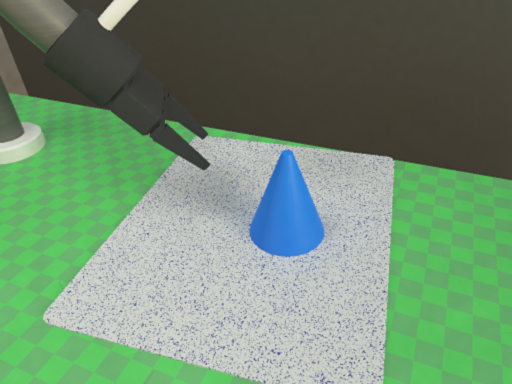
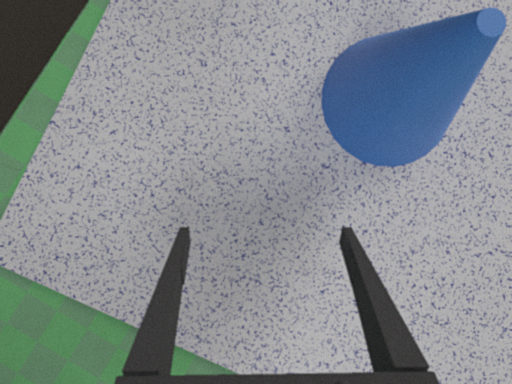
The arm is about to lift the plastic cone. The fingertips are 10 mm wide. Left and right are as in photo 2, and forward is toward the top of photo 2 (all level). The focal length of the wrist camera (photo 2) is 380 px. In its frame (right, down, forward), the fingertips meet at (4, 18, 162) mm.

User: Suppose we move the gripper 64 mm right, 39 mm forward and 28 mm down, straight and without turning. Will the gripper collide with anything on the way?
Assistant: No.
